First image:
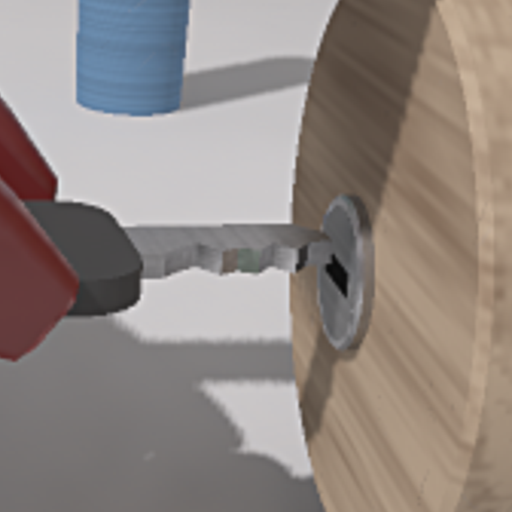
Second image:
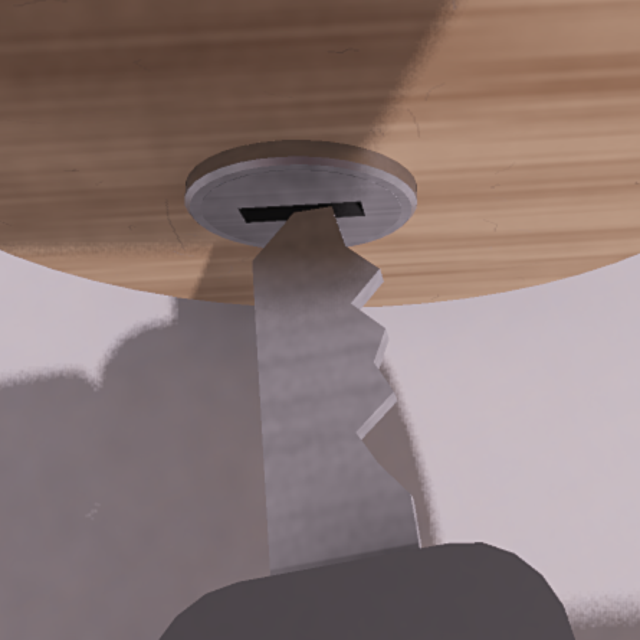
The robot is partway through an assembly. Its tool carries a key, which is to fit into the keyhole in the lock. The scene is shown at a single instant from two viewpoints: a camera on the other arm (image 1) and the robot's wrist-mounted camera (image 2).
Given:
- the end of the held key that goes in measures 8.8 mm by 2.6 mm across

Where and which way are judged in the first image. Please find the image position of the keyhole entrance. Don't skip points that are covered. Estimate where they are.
[337, 272]

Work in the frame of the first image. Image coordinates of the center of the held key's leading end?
[327, 247]

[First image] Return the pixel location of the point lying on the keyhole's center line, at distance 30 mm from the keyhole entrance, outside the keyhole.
[64, 269]

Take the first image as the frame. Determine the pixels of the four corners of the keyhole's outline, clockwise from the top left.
[327, 245], [349, 274], [346, 300], [325, 270]

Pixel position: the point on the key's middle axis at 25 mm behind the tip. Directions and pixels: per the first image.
[100, 253]

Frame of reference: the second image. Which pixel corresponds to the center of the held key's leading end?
[315, 217]

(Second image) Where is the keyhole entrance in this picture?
[302, 211]

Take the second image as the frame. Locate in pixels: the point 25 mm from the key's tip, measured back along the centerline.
[354, 617]

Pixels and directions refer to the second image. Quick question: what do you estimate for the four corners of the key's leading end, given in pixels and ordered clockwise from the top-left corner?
[293, 212], [331, 206], [336, 221], [300, 227]

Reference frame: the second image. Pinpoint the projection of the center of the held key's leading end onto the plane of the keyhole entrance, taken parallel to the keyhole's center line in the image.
[316, 192]

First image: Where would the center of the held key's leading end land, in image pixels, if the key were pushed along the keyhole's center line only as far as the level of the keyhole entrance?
[344, 247]

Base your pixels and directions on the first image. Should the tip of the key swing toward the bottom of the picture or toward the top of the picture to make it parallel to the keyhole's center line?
Down

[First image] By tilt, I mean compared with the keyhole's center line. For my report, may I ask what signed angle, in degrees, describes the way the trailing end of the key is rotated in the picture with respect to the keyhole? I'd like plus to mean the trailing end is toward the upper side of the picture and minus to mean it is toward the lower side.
-2°

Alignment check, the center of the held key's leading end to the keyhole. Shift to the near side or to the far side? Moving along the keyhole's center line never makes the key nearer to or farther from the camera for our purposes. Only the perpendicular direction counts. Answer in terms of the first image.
Far side

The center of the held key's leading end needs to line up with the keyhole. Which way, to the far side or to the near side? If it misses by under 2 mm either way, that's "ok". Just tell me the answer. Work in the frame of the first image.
Far side

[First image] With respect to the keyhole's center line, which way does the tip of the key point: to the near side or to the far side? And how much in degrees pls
Far side, 6°

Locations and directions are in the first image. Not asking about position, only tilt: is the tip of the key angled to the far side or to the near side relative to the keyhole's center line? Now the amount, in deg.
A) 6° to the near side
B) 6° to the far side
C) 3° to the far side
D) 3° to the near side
B

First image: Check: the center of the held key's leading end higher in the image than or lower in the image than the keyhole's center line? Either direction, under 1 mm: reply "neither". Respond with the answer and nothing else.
Higher

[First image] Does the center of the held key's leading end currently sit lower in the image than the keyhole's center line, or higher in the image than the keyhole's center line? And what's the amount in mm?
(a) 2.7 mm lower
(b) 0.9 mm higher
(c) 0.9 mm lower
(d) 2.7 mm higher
d

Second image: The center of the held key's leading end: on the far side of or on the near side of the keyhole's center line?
Near side
